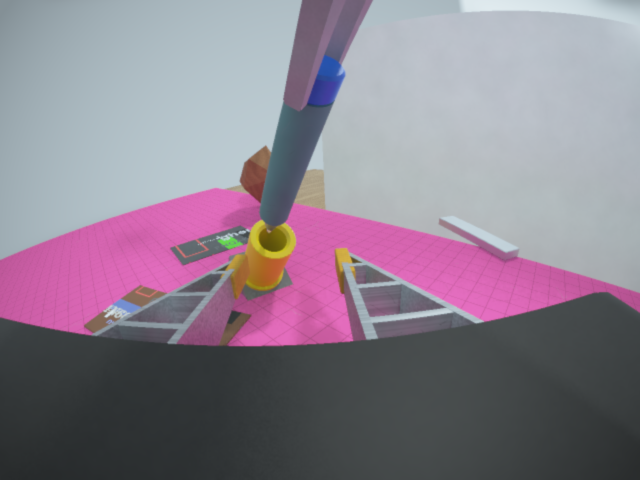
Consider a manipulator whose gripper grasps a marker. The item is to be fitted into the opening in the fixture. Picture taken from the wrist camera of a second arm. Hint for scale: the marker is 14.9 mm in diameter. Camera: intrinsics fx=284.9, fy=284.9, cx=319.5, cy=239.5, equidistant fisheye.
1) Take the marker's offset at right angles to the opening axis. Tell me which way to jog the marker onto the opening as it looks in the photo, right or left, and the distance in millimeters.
Right, 3.5 millimeters
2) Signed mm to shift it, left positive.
-3.5 mm
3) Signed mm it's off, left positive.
3.5 mm
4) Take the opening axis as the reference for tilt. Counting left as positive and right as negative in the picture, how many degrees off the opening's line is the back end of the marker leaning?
2°
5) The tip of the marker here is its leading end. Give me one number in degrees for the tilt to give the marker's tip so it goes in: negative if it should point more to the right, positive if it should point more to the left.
+2°
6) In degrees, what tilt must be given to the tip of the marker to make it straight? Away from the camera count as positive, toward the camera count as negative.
-7°
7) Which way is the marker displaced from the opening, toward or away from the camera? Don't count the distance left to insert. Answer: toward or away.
away
